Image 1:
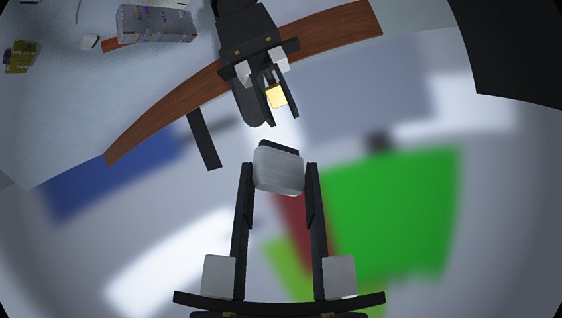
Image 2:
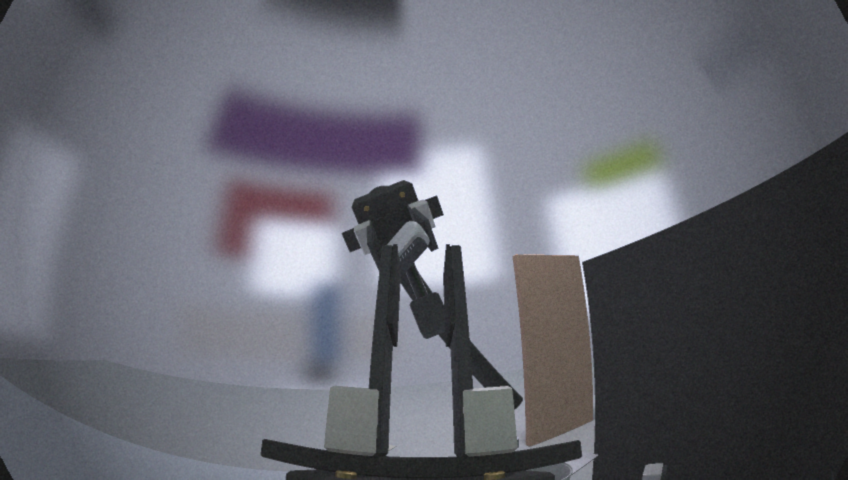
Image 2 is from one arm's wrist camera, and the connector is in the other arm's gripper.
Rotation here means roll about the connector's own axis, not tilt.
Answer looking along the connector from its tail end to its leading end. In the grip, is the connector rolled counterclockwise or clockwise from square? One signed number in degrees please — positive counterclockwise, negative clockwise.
-30.2
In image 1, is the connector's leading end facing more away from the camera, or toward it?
Away
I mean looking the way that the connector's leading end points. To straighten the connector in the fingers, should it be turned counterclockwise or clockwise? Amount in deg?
Counterclockwise, 30.2°
